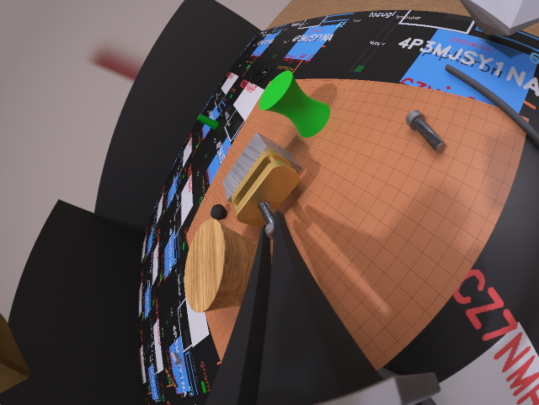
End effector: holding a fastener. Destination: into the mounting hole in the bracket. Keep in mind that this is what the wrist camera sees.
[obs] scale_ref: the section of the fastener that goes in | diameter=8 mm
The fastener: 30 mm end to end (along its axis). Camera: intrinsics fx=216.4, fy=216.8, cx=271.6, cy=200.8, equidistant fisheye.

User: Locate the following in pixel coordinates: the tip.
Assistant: (263,205)

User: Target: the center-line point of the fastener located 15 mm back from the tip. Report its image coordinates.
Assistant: (269,218)

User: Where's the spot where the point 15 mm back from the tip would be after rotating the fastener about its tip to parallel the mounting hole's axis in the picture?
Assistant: (269,218)

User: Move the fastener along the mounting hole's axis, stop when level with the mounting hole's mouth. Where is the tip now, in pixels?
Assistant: (263,205)

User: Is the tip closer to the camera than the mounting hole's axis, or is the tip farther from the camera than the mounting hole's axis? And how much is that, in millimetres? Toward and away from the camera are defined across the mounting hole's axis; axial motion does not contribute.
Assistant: 0.2 mm farther

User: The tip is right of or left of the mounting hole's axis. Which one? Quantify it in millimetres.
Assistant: 0.0 mm

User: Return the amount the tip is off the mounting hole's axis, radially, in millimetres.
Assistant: 0.2
